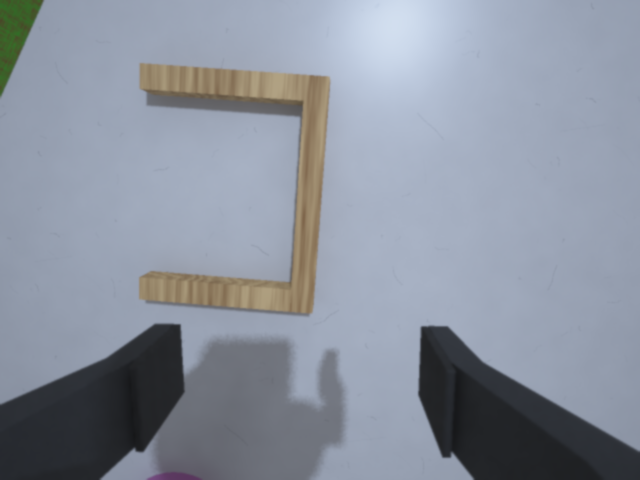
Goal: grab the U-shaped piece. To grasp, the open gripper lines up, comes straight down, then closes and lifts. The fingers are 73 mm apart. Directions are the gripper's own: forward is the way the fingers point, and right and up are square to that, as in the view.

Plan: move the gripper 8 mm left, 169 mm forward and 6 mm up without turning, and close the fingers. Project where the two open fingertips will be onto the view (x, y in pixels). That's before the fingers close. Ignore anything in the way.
[256, 246] and [358, 246]

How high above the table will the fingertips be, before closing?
10 mm

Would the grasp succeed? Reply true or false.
true
